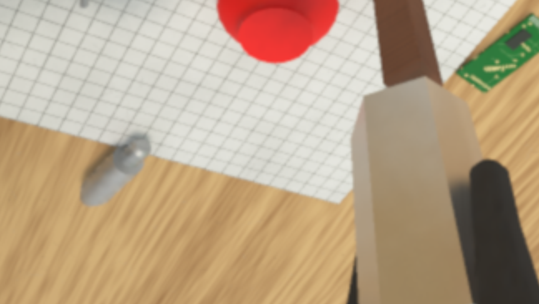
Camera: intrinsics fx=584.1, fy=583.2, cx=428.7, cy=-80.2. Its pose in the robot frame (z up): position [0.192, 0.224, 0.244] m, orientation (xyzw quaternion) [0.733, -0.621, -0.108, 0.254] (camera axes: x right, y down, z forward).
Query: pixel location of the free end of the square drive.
x=414, y=87
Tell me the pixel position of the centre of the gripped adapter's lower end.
x=408, y=120
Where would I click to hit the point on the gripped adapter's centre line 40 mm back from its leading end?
x=437, y=294
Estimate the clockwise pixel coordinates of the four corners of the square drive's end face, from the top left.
x=387, y=86, x=420, y=67, x=440, y=88, x=408, y=106
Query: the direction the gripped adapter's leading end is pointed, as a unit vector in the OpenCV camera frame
[-0.16, -0.51, 0.85]
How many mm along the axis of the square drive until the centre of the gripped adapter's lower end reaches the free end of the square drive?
17.1 mm
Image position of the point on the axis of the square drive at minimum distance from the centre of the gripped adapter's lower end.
x=423, y=139
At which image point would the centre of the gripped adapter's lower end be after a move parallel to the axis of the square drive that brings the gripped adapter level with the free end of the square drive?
x=400, y=68
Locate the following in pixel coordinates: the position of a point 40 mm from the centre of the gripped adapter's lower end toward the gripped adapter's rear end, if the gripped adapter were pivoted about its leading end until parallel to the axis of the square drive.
x=437, y=294
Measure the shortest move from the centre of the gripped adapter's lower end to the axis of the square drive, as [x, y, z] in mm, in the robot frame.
[-6.7, -5.0, 0.0]
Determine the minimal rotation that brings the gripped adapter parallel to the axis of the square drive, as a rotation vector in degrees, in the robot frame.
[0, 0, 0]
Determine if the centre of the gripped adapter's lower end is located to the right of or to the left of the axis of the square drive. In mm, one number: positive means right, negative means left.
-2.7
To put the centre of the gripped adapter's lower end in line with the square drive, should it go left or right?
right
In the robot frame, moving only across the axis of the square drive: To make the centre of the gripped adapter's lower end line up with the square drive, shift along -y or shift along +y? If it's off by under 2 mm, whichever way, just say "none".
-y
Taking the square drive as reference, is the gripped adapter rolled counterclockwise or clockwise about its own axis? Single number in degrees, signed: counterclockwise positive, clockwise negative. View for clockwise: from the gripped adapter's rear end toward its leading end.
12
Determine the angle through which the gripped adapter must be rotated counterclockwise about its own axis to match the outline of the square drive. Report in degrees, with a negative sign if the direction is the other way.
-12
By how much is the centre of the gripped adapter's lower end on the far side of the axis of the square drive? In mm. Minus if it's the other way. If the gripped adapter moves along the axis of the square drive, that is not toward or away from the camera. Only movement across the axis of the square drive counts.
-7.9
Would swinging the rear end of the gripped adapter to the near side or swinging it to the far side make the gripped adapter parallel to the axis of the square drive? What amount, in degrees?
0°
